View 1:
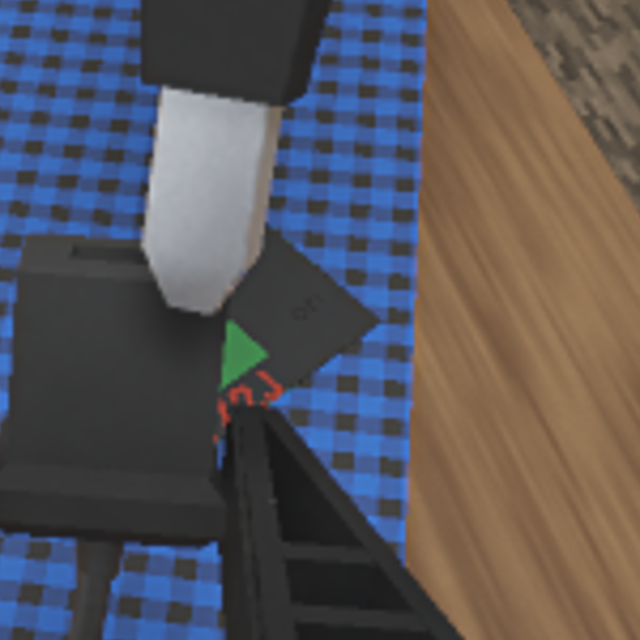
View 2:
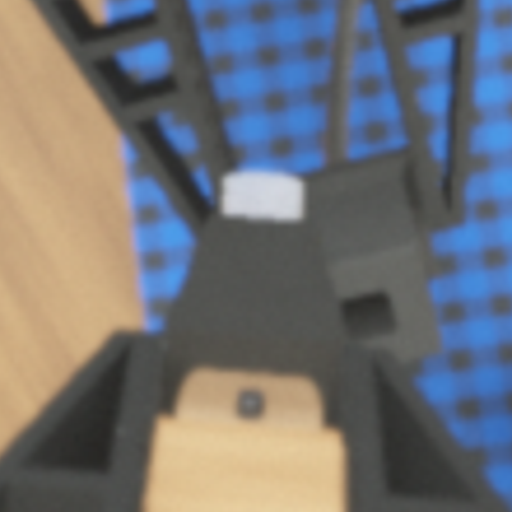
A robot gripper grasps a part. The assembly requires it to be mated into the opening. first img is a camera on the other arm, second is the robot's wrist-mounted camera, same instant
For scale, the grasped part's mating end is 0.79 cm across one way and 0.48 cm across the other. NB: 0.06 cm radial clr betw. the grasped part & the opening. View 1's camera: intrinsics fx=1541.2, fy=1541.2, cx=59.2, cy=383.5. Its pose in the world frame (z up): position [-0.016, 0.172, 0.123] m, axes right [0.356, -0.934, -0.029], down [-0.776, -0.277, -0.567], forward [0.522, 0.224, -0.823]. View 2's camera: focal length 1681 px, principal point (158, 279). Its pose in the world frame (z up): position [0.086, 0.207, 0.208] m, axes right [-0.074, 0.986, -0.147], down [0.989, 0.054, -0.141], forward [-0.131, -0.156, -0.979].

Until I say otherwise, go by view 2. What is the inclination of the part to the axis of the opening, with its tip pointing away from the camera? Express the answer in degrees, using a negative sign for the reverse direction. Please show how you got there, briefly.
If it were straight, the part would be seen about 27° from end-on
It's seen about 24° from end-on
Its rear end leans 27 - 24 = 3° toward the camera, so its tip points away from the camera
So: +3

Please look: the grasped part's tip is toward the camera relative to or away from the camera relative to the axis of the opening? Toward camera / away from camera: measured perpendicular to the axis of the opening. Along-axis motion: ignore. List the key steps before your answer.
View 2: tip at (263, 182), opening at (354, 320)
View 1: tip at (193, 306), opening at (123, 255)
Let g be the gap along the axis, d the offset away from view 2's camera, and s the offset to the right in view 2
s ≈ -8.2 mm
In view 2 it looks -15.8 mm out along the axis: 0.52 g + 0.85 d + 0.04 s = -15.8
In view 1 it looks -3.4 mm out along the axis: 0.98 g + 0.21 d + 0.03 s = -3.4
Solving: g = 0.8 mm, d = -18.7 mm
So: toward

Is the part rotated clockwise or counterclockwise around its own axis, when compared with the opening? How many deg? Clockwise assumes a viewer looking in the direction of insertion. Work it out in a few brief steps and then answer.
Across its tip, its midline runs from (247, 181) to (280, 183)
Matched to the opening, that would run from (248, 186) to (279, 178)
So it's rolled about 20° clockwise
So: clockwise, 20°

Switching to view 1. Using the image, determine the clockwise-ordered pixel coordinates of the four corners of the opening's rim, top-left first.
(72, 244), (173, 251), (176, 266), (70, 258)

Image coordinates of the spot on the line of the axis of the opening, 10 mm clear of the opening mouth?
(132, 139)

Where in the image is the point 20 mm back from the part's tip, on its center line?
(231, 33)

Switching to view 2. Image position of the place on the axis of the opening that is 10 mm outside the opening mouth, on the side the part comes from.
(361, 368)

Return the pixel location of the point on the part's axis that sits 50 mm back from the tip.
(247, 435)

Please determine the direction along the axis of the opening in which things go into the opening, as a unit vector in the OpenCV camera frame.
[0.03, -0.50, 0.87]

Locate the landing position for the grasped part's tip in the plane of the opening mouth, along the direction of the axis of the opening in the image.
(263, 178)

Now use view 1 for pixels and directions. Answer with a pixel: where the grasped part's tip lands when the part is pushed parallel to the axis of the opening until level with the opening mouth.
(192, 318)

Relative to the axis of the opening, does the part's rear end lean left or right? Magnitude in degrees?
right, 2°

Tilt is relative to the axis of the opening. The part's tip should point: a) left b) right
b
